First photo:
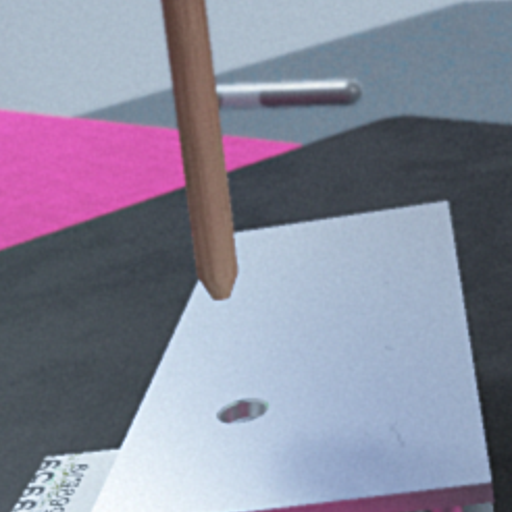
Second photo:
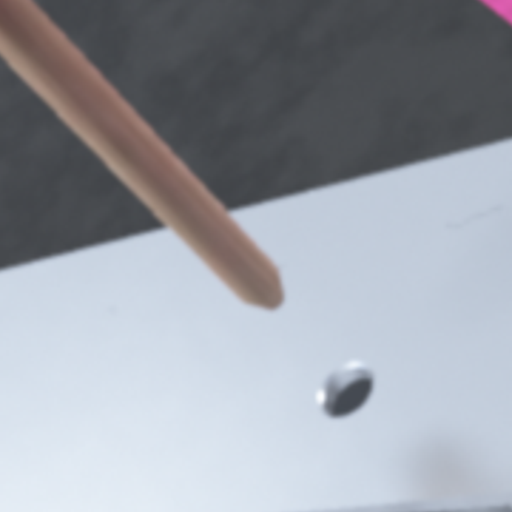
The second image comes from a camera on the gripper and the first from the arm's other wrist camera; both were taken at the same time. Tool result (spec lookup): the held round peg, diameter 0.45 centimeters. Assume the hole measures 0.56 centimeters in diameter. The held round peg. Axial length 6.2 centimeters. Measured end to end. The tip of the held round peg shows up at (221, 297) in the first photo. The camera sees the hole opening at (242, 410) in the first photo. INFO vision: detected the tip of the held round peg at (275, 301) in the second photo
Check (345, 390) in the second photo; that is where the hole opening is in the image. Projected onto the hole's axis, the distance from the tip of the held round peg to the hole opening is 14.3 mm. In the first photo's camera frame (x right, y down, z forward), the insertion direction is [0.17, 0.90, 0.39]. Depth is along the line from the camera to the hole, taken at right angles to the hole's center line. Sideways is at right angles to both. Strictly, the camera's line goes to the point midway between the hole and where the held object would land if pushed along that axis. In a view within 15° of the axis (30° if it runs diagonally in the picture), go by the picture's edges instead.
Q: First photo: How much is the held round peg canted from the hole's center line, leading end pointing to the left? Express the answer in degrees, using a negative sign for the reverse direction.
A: 5.3
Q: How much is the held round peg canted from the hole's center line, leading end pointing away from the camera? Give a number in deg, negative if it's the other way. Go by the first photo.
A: -3.7
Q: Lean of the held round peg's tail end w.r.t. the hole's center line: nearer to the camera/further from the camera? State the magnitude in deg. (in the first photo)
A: Further, 3.7°
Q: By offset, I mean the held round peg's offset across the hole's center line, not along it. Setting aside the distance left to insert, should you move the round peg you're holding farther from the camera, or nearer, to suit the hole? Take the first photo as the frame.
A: Farther
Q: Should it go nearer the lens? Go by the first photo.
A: No
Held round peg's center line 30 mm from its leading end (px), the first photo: (184, 14)
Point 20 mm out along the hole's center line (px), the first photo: (205, 248)
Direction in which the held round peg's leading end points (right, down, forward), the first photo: [0.09, 0.94, 0.32]
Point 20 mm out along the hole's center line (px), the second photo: (234, 273)
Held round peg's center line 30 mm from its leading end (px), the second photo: (57, 71)
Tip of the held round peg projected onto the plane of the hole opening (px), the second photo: (352, 383)
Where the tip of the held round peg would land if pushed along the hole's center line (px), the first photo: (247, 412)
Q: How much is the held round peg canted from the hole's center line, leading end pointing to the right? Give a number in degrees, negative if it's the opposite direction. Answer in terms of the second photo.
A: 0.2
